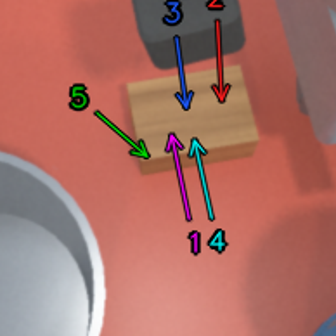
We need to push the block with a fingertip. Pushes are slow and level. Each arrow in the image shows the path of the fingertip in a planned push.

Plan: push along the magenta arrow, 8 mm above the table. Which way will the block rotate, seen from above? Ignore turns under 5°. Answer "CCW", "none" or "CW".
CW
